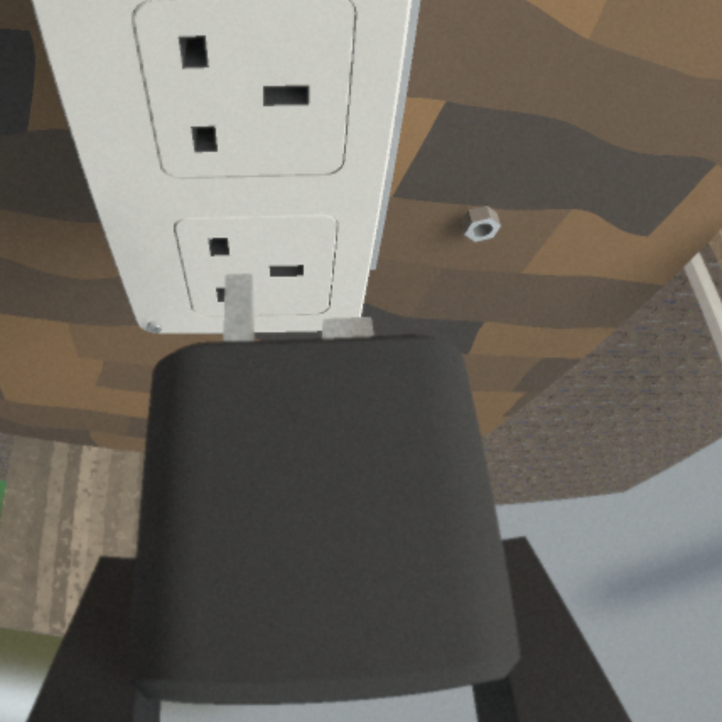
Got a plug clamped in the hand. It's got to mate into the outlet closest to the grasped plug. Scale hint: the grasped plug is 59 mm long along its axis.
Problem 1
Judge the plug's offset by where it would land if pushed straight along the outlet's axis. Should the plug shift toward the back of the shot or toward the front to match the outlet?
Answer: Toward the front

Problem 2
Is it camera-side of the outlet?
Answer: No.

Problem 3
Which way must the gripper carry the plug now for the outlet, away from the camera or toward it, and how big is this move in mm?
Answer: Toward the camera, 13.5 mm.

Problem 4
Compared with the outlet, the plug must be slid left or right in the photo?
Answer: Left

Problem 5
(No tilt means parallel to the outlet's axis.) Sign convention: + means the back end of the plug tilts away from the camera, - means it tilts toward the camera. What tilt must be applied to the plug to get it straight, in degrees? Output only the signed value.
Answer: +5
